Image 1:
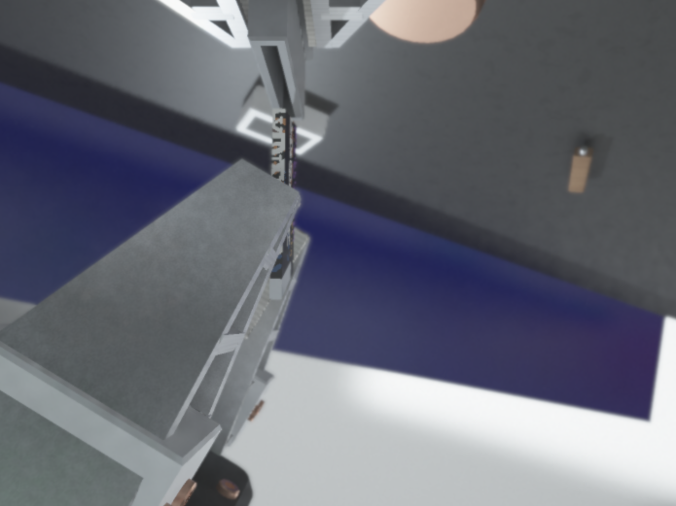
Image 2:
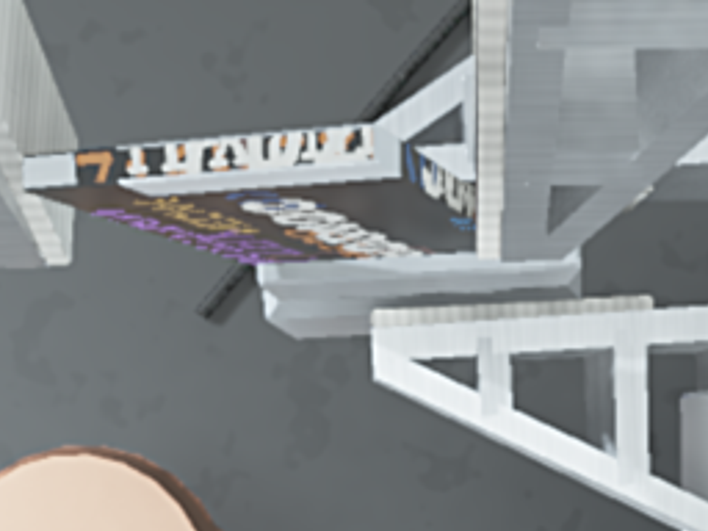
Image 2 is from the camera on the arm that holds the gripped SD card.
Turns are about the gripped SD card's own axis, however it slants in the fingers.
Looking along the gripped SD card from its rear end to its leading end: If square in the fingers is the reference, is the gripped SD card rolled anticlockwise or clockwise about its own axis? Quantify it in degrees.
0.3° clockwise

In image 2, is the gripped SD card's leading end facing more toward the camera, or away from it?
Away
